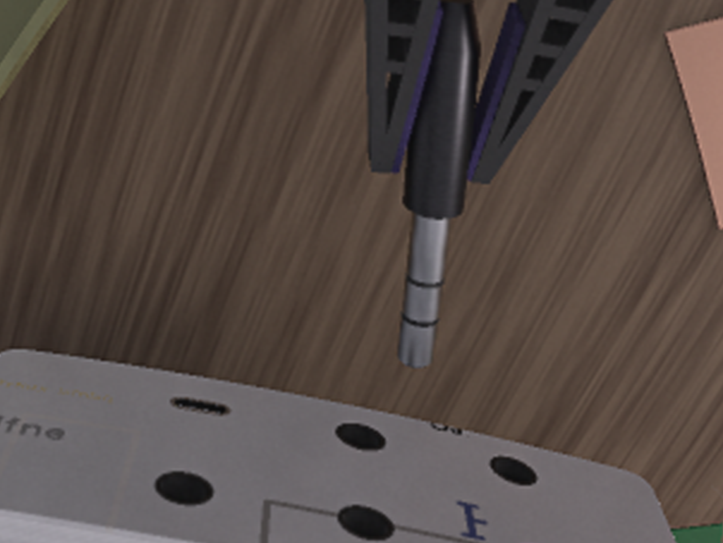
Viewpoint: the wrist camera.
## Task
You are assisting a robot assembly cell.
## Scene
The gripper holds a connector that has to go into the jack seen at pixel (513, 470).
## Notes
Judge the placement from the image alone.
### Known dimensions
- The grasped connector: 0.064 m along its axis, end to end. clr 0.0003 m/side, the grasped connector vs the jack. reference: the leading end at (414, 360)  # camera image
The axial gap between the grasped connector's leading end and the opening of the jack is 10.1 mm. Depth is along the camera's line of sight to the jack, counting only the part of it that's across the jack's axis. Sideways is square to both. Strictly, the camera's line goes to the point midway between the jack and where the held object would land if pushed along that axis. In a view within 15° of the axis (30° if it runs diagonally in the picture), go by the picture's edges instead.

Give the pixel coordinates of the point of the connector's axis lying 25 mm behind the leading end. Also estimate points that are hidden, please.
(430, 232)
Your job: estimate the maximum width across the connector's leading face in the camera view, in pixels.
26
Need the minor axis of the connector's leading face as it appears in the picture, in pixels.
14
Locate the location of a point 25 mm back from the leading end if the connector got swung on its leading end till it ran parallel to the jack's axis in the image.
(450, 227)
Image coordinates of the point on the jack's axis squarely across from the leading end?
(532, 420)
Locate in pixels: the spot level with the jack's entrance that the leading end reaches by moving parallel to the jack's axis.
(400, 410)
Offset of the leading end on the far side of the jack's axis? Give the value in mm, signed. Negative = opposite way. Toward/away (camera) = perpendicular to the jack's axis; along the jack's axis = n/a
7
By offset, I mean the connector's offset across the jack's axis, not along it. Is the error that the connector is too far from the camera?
Yes
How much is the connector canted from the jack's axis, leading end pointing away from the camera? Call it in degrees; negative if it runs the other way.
11
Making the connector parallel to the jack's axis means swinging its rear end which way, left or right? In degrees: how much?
6° right
